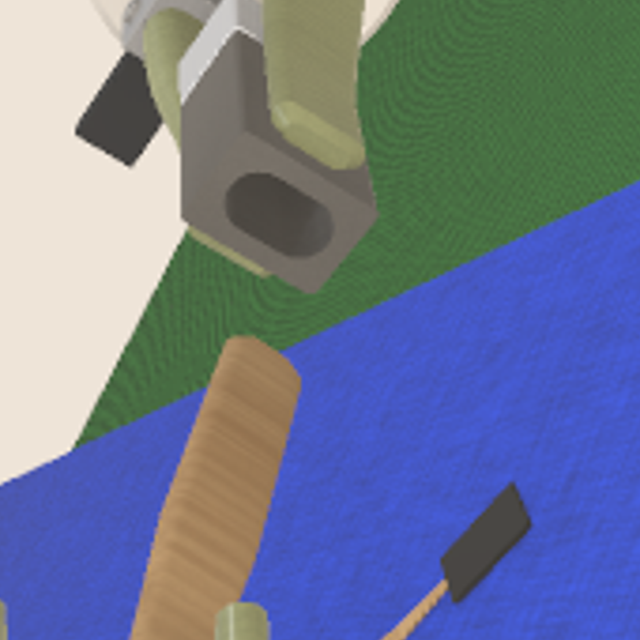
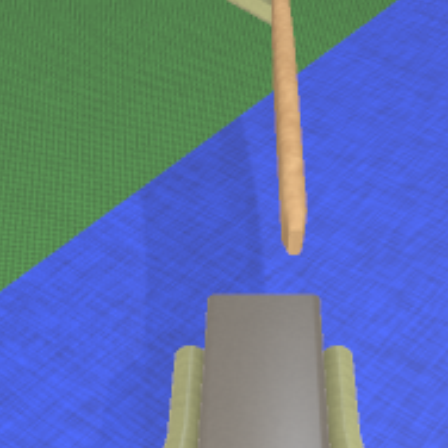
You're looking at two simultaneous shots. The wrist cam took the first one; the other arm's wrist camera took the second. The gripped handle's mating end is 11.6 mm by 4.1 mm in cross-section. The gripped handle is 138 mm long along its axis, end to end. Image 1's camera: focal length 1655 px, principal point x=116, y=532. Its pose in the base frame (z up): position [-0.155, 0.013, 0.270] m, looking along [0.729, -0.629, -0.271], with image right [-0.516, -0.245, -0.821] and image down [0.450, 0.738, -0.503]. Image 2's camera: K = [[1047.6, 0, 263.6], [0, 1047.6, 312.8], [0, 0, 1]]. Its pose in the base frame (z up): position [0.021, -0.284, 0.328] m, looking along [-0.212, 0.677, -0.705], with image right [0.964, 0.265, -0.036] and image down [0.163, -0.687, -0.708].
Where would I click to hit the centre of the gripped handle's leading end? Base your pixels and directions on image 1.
x=266, y=354
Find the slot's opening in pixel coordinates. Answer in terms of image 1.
x=279, y=216
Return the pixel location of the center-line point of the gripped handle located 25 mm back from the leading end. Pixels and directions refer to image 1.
x=239, y=438
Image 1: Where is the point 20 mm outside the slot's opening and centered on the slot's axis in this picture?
x=287, y=287
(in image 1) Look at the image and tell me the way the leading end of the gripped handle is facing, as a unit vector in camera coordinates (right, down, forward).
[0.21, -0.49, 0.84]
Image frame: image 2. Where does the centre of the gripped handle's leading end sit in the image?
x=295, y=242
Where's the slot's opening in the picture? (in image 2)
x=263, y=355
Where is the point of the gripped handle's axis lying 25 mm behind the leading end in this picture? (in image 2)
x=288, y=142
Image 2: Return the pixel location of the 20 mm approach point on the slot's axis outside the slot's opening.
x=263, y=276
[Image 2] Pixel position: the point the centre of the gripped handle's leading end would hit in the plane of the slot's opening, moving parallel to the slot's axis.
x=299, y=354
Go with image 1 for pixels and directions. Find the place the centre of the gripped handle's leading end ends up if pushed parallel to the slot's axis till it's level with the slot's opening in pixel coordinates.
x=257, y=244
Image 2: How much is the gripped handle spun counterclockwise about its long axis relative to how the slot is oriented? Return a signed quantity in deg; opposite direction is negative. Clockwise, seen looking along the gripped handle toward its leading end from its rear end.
+2.2
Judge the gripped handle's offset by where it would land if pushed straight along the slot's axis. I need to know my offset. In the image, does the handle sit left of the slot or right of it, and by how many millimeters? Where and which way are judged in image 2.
Right of it, 5.5 mm
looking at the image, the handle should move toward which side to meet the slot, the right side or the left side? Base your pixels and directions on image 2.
the left side
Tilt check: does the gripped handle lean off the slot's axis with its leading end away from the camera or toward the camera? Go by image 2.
away
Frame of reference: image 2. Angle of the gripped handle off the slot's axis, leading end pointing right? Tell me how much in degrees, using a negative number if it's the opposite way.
+1.4
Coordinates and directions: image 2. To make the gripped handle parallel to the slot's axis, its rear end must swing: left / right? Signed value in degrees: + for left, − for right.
-1.4
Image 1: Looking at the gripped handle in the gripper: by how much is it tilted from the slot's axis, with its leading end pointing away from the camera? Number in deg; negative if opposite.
+10.3
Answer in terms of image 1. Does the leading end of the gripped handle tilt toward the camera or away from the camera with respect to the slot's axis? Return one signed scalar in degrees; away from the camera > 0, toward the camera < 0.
+10.3
